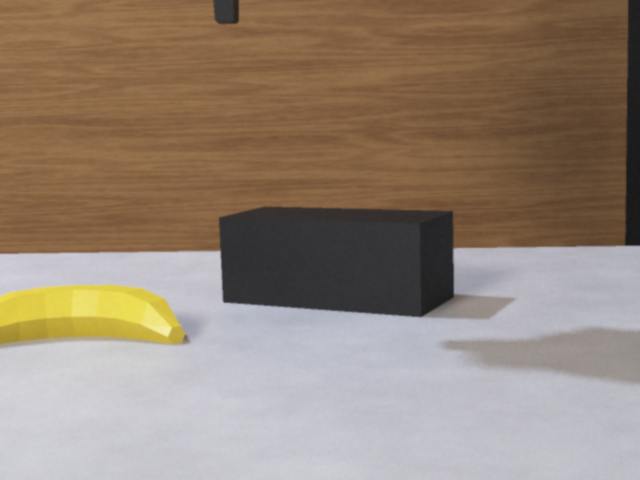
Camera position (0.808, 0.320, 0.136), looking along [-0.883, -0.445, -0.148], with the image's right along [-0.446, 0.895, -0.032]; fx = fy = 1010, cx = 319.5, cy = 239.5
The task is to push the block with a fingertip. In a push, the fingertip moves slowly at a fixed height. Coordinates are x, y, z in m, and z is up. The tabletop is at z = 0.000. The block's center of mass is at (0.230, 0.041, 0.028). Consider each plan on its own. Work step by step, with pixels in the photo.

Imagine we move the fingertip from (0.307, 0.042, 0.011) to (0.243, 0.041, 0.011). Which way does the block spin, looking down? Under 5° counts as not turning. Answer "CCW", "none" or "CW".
Center of mass: (336, 257)
Path: (281, 307) to (329, 286)
The line of the push goes through the center of mass.
That leaves almost no lever to turn it.
Answer: none

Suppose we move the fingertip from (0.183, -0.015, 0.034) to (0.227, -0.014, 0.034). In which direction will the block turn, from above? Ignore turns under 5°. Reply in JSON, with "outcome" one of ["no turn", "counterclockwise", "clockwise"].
Center of mass: (336, 257)
Path: (294, 234) to (264, 244)
Looking along the push, its line passes 0.055 m right of the center of mass.
Pushing on the right turns it counterclockwise.
Answer: {"outcome": "counterclockwise"}

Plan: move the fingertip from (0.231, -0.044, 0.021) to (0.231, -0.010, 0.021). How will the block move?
Center of mass: (336, 257)
Path: (224, 261) to (268, 264)
The line of the push goes through the center of mass.
That leaves almost no lever to turn it.
Answer: It slides along with almost no turn.

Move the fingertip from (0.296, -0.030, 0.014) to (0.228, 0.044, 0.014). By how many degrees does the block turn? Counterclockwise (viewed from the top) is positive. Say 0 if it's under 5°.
Center of mass: (336, 257)
Path: (187, 291) to (342, 278)
The line of the push goes through the center of mass.
The fingertip meets that side 48° from head-on, so it slides along it, and the force ends up left of the center of mass.
That turns it clockwise.
Answer: -26

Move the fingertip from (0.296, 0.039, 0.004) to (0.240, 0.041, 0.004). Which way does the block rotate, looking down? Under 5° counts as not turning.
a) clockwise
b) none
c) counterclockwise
Center of mass: (336, 257)
Path: (287, 314) to (330, 296)
The line of the push goes through the center of mass.
That leaves almost no lever to turn it.
Answer: b
